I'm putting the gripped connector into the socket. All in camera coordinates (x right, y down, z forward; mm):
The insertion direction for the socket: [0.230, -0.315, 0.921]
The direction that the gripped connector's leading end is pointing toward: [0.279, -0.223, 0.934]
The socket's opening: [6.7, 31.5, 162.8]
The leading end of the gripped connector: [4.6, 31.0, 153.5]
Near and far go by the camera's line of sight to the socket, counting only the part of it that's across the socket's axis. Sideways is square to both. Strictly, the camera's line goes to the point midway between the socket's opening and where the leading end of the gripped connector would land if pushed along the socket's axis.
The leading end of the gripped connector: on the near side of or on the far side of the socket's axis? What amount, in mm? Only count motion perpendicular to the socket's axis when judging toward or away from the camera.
3 mm to the near side
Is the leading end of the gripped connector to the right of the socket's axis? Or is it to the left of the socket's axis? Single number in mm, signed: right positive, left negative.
-1
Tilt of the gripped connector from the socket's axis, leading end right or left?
Right
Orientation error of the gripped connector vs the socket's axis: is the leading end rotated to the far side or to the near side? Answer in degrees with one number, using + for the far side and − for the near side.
4
